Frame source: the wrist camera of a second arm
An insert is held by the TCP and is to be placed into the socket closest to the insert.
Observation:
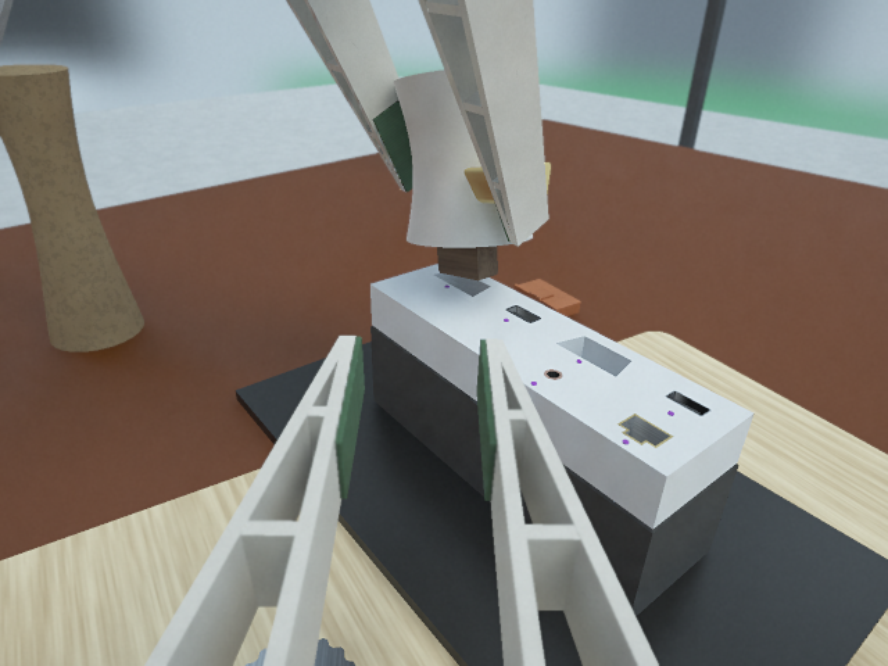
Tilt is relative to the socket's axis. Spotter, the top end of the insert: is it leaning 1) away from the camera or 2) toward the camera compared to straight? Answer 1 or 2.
1

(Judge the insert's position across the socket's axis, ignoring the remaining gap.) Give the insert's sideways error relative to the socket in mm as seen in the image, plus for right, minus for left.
+2.5 mm

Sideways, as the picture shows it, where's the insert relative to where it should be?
Too far right

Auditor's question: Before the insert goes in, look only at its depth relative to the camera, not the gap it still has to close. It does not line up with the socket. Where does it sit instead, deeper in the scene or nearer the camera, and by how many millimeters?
Nearer the camera, 12.2 mm

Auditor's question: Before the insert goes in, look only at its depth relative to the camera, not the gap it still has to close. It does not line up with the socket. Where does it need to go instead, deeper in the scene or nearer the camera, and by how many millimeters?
Deeper in the scene, 12.2 mm

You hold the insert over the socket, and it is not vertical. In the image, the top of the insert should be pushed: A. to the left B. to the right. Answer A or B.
B
